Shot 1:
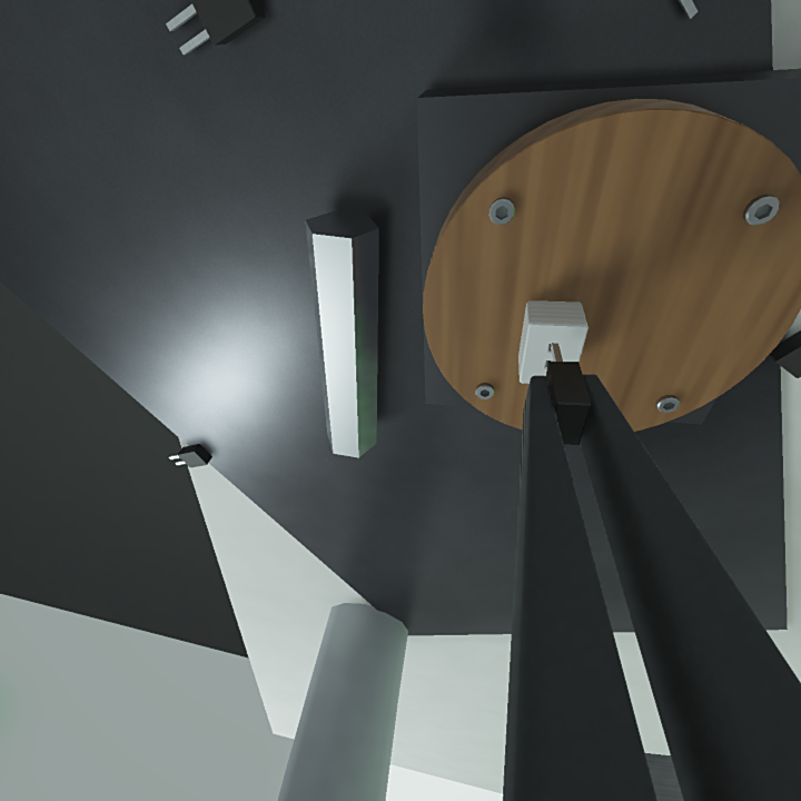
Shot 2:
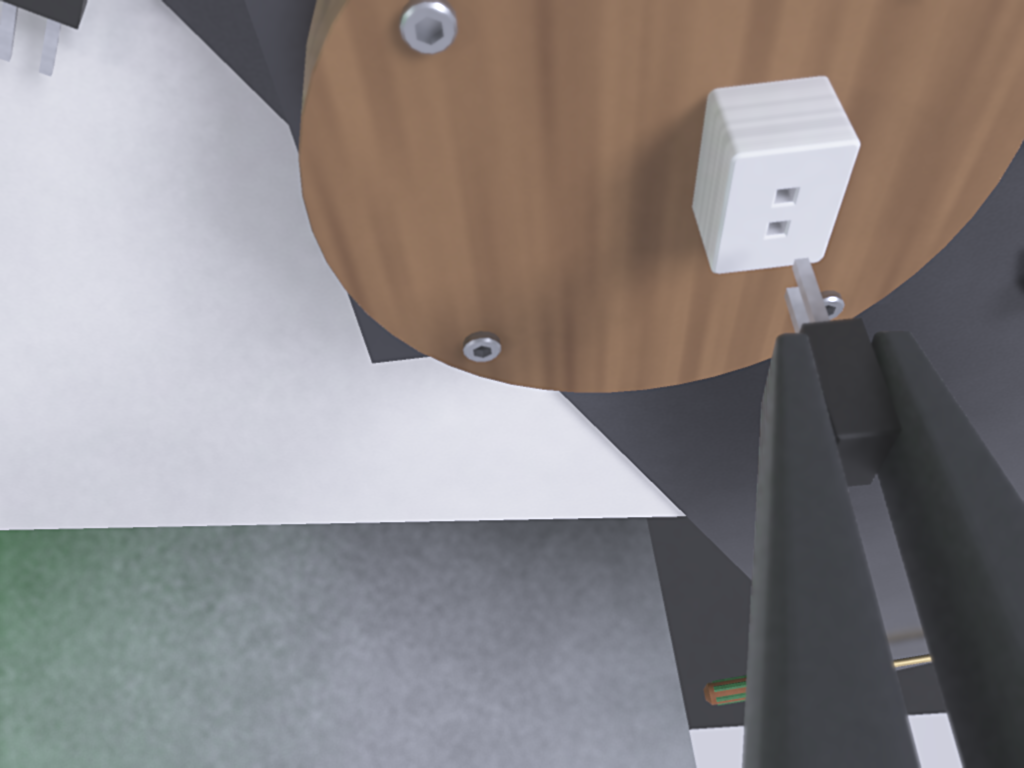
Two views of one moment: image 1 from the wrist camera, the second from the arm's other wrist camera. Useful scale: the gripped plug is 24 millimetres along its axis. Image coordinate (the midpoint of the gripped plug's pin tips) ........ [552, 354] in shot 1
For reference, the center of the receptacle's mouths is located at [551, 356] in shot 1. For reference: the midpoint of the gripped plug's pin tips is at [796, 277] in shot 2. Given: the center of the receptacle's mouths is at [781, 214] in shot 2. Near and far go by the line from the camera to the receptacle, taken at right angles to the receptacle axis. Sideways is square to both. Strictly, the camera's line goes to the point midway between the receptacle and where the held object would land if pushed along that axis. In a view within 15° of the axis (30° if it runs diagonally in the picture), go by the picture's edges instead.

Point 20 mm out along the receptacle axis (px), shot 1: [559, 409]
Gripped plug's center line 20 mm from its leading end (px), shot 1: [565, 410]
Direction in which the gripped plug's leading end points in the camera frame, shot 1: [0.15, -0.65, 0.75]
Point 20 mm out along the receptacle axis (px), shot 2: [835, 352]
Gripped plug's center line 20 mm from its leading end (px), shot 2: [844, 426]
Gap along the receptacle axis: 5.8 mm
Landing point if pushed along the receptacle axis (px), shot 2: [782, 241]
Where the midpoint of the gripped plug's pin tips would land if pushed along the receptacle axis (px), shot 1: [550, 341]
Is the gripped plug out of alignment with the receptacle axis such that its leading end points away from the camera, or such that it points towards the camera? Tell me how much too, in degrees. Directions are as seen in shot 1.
0°
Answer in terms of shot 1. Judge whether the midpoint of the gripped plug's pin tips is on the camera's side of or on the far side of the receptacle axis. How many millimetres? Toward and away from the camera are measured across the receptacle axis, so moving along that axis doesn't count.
Camera's side, 4.7 mm
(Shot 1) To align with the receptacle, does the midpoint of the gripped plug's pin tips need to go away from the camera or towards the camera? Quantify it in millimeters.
Away, 4.7 mm
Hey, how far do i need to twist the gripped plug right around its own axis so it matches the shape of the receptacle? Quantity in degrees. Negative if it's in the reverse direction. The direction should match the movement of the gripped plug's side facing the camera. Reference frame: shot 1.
1
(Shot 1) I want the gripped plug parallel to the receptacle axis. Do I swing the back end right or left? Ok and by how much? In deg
Left, 2°
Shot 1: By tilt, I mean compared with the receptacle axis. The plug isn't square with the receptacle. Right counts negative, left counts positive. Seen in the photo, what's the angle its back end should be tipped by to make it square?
2°
